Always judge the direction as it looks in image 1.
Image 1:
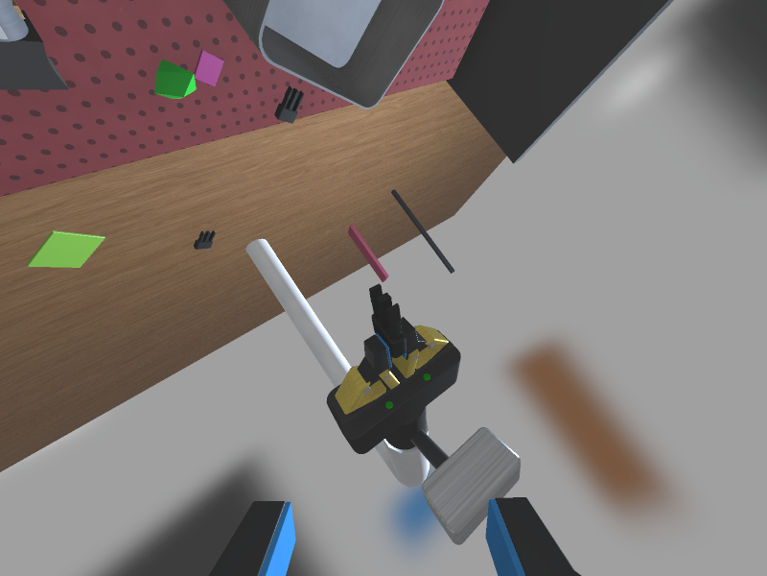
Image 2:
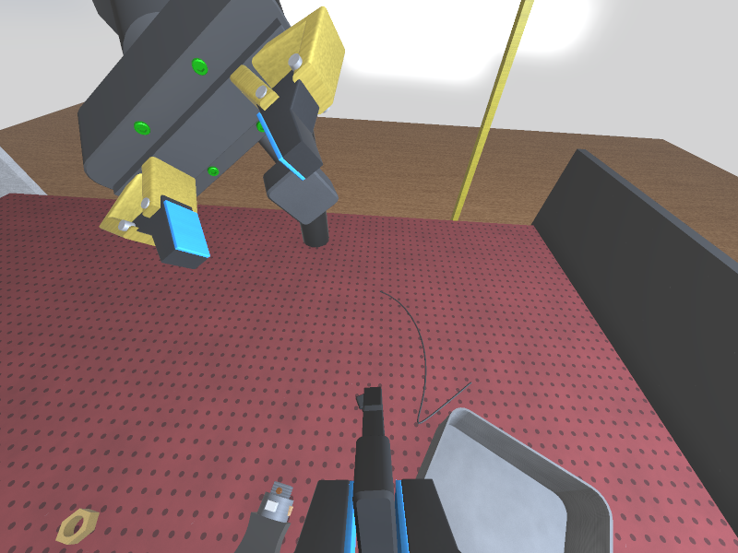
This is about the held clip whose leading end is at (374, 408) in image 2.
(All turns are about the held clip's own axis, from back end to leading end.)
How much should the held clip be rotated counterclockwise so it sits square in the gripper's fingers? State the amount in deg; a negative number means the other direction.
3

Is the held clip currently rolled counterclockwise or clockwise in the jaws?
clockwise

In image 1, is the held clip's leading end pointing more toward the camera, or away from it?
toward
